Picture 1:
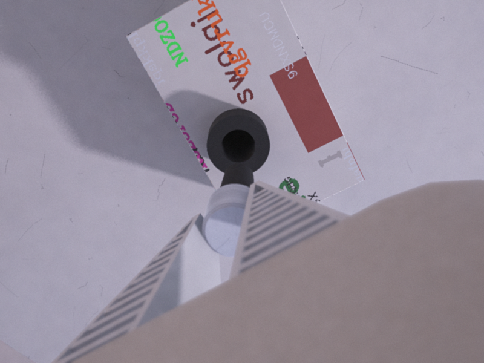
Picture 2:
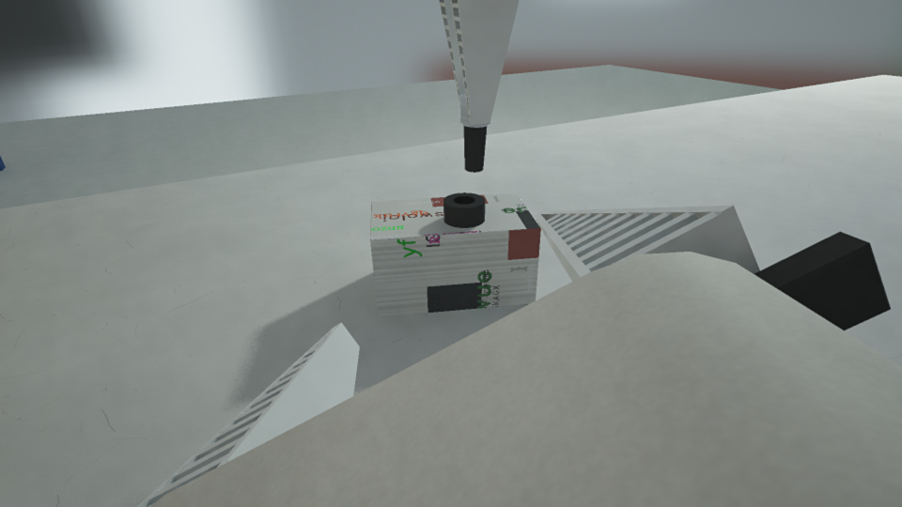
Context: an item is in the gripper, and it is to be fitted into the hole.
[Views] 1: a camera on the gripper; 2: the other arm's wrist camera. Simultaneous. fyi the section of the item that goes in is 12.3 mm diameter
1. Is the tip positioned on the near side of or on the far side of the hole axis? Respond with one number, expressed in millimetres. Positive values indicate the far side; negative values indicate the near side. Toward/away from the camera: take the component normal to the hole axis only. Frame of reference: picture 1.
5.8
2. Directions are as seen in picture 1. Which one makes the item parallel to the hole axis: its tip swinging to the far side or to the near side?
Far side
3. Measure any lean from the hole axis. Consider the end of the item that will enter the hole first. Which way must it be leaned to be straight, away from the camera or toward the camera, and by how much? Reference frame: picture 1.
Away from the camera, 2°
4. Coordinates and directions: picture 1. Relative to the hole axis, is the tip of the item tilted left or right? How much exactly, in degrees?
Right, 3°
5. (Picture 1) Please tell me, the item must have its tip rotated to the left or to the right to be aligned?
To the left.
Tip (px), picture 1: (238, 177)
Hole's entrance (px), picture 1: (238, 146)
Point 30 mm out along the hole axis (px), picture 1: (239, 170)
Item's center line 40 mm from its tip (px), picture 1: (232, 230)
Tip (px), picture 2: (474, 169)
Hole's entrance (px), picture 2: (464, 200)
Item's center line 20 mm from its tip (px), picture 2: (475, 134)
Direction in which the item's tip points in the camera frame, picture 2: [-0.01, 0.85, 0.52]
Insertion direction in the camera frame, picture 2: [0.02, 0.89, 0.47]
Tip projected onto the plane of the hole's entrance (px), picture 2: (473, 201)
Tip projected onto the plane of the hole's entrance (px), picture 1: (238, 160)
